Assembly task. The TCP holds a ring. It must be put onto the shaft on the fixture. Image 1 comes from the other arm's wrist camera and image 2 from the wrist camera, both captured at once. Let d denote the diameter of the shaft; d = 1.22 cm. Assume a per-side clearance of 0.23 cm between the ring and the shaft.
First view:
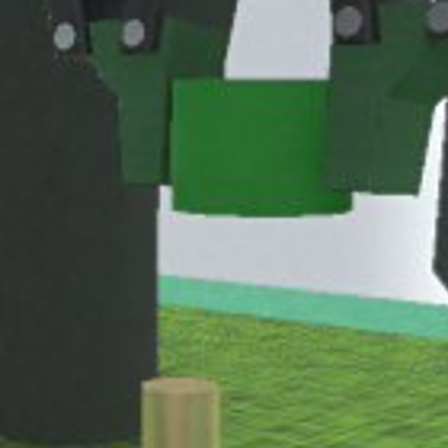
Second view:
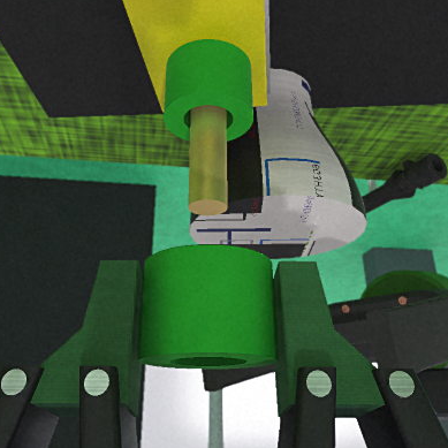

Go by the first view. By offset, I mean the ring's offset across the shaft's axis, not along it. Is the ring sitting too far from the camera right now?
Yes

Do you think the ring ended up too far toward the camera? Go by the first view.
No
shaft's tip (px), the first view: [180, 385]
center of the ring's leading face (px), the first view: [261, 210]
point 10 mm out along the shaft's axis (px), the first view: [180, 322]
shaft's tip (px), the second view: [207, 207]
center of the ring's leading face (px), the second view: [208, 265]
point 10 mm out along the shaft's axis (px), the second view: [207, 238]
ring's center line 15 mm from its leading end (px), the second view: [208, 329]
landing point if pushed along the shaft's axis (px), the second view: [208, 169]
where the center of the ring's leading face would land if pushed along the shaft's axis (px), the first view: [261, 361]
